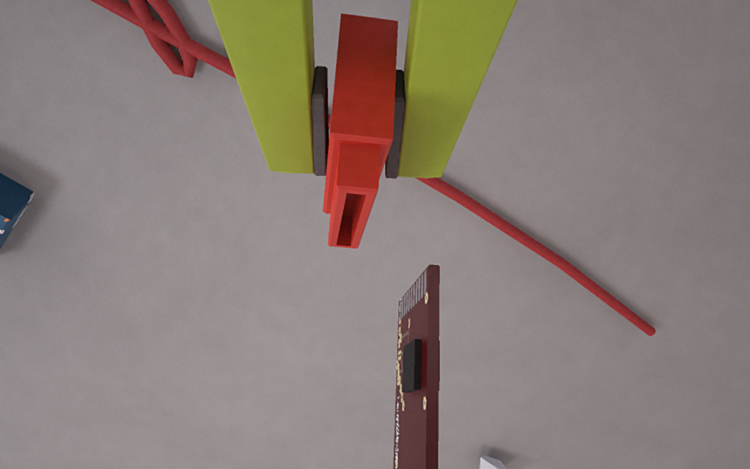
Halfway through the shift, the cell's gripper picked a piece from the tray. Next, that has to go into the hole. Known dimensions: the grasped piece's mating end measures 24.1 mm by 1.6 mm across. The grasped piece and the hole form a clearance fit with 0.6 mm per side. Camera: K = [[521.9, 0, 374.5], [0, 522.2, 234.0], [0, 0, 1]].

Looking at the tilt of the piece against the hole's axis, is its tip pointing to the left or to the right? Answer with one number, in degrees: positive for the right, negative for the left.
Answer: 0

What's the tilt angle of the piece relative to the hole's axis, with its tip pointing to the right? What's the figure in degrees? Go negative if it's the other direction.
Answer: 0

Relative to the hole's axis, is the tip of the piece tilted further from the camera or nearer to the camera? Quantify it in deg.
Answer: Further, 1°

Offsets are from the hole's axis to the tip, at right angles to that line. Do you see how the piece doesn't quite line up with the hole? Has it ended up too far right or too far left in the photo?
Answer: It's ended up too far right.

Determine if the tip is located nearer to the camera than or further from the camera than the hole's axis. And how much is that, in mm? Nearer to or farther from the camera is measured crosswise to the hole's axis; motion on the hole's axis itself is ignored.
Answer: Further, 2.0 mm

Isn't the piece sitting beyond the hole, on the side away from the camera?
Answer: Yes

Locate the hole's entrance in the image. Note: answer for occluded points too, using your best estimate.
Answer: (349, 223)

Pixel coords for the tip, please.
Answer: (416, 284)

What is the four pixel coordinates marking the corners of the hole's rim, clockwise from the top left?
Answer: (346, 193), (366, 194), (350, 246), (336, 245)

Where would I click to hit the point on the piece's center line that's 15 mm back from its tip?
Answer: (414, 380)

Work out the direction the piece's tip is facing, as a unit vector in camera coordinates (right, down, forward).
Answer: [0.05, -0.94, 0.34]

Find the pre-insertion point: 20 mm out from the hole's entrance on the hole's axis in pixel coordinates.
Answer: (340, 346)

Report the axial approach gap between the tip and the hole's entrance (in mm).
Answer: 9.3 mm

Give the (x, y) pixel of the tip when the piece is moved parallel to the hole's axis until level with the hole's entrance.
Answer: (418, 230)
